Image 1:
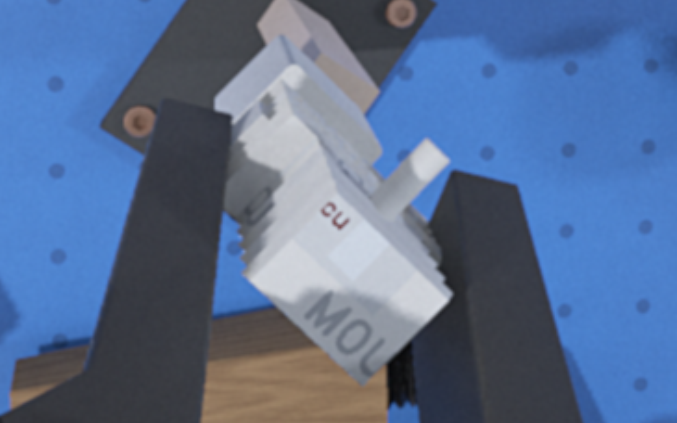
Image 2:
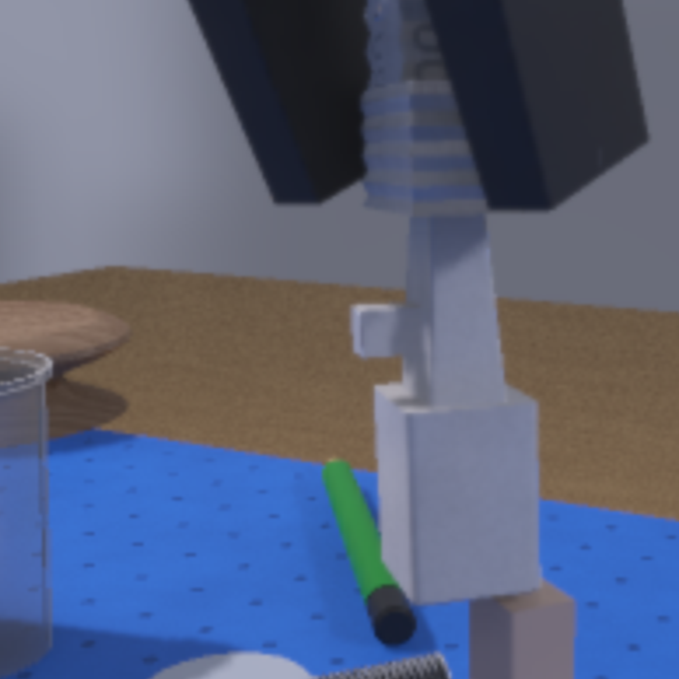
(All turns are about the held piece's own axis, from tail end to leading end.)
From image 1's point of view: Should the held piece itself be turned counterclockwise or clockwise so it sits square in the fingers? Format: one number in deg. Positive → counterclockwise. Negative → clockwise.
30

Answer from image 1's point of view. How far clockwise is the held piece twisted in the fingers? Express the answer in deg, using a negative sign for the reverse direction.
30
